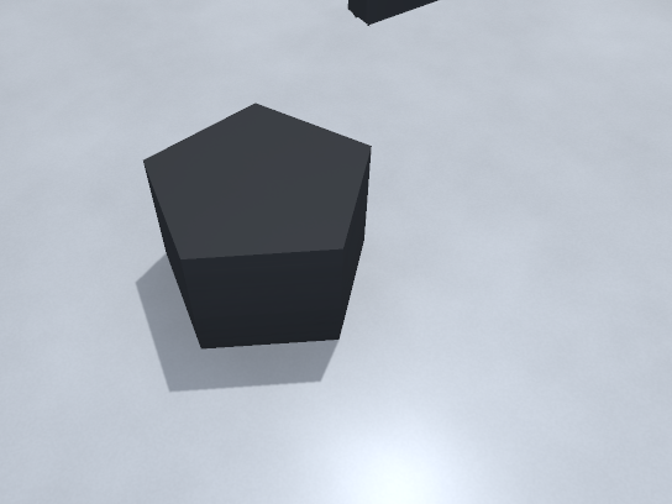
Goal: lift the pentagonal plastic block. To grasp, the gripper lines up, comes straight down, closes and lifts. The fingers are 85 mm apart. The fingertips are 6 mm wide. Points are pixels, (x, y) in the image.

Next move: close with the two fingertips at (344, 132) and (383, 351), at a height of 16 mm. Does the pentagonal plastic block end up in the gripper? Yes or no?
No
